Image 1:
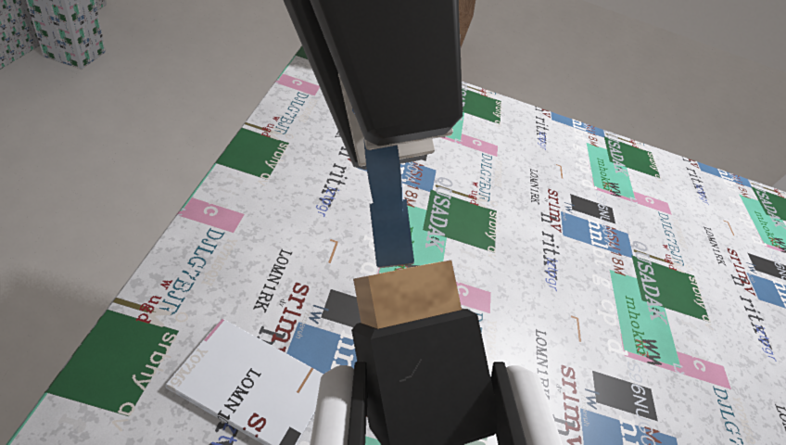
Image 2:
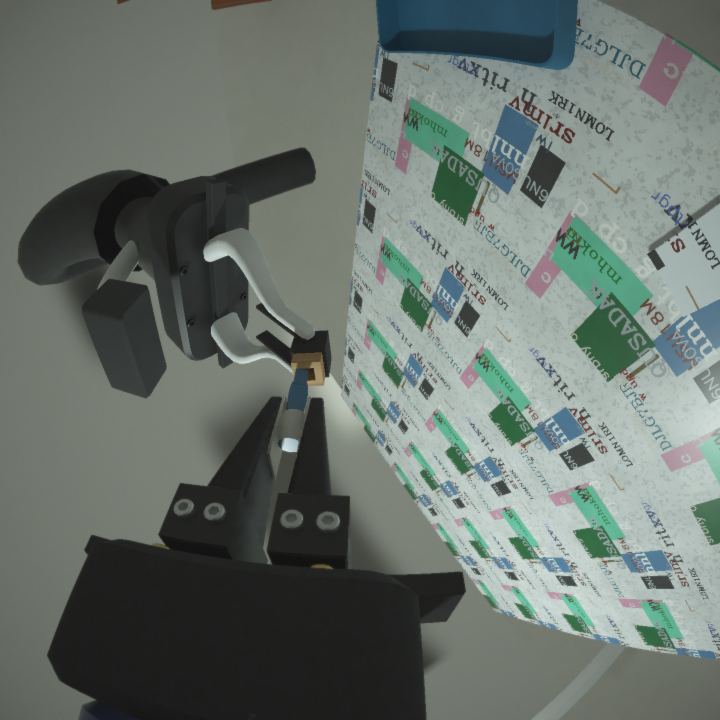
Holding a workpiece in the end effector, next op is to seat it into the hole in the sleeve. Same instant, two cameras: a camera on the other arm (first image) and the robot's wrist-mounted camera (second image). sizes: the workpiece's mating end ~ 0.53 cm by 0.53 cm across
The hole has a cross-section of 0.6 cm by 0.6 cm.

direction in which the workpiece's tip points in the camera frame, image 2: [-0.01, -0.63, 0.78]
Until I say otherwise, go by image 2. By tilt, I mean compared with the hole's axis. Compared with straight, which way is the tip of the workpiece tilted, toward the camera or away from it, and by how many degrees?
Toward the camera, 4°
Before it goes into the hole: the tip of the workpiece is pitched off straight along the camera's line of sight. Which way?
Toward the lens
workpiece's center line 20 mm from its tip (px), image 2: [295, 408]
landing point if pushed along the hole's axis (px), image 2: [301, 373]
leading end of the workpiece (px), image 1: [396, 265]
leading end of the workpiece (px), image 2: [301, 373]
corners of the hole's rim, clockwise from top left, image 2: [299, 368], [313, 368], [315, 380], [301, 380]
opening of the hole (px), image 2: [307, 374]
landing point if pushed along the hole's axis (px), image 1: [397, 270]
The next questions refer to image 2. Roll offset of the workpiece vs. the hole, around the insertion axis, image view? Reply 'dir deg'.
cw 17
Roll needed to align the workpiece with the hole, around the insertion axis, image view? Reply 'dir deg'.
ccw 17
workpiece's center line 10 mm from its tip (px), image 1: [388, 197]
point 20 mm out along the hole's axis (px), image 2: [300, 406]
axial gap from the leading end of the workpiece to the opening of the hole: 0.7 mm
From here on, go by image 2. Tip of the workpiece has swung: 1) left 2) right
1
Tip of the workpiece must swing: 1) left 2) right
2
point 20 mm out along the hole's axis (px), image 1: [374, 139]
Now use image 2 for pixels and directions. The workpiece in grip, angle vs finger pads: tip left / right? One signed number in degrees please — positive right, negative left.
-1
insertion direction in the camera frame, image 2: [0.00, -0.57, 0.82]
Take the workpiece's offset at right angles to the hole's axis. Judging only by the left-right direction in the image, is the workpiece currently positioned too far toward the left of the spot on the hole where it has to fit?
Yes
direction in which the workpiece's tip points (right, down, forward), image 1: [0.12, 0.99, -0.12]
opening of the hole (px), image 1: [399, 269]
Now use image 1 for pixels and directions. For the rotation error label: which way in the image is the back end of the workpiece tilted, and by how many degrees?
Right, 4°
